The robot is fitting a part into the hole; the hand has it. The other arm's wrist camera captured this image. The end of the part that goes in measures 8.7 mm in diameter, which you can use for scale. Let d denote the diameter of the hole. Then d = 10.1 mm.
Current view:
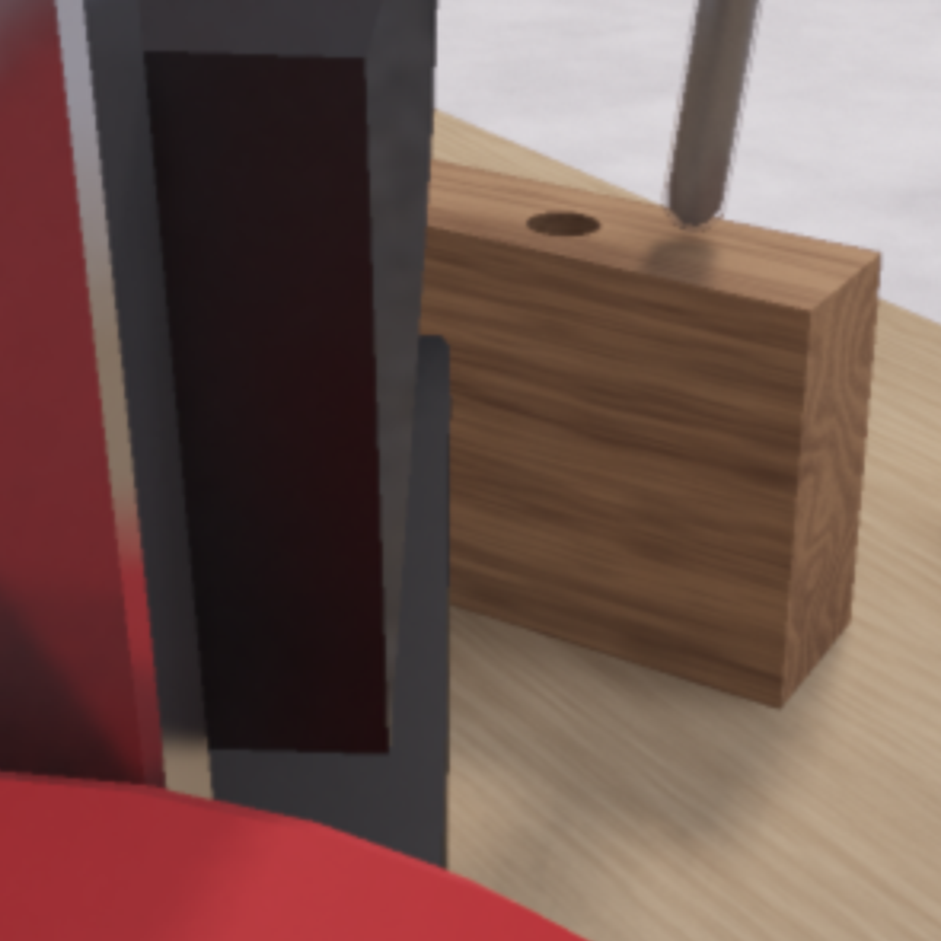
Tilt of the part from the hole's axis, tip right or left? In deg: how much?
5° left
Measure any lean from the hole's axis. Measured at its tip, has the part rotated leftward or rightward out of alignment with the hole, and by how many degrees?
Leftward, 5°
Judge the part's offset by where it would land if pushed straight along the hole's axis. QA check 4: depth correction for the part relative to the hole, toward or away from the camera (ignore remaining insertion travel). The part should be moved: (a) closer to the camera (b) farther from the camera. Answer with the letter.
b
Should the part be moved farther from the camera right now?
Yes
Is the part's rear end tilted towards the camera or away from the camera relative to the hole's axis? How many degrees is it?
7° towards
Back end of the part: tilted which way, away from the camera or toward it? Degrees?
Toward the camera, 7°
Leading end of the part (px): (689, 228)
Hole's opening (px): (563, 224)
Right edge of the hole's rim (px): (601, 225)
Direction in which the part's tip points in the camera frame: [-0.14, 0.91, 0.40]
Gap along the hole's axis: 2 mm
